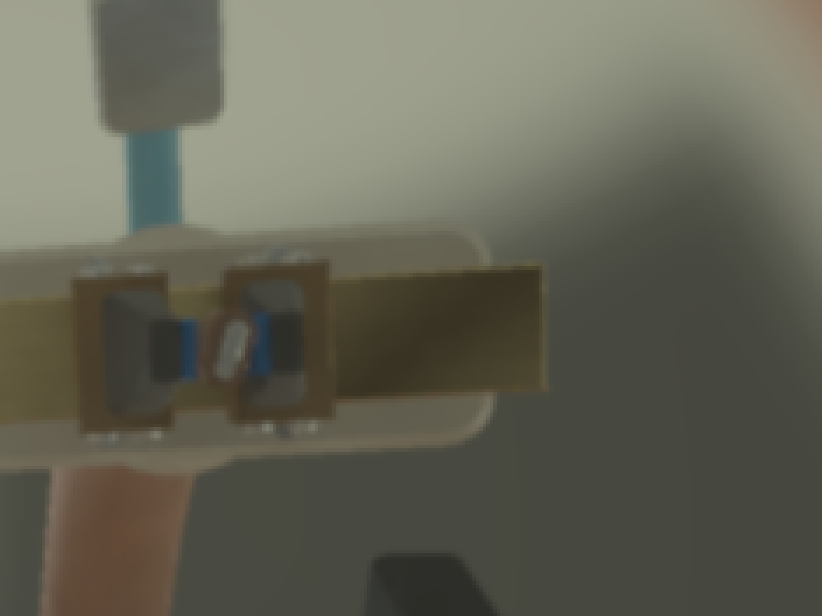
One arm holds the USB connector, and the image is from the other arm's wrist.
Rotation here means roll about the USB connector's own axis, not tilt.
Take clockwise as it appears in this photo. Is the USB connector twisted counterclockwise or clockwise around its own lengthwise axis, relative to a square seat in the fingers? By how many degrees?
18 degrees clockwise

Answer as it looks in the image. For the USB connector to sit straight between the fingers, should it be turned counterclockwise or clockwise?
Counterclockwise

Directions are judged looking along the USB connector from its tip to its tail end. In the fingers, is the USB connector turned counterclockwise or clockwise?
Clockwise

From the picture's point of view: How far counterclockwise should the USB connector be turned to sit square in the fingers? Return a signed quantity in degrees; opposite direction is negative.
18
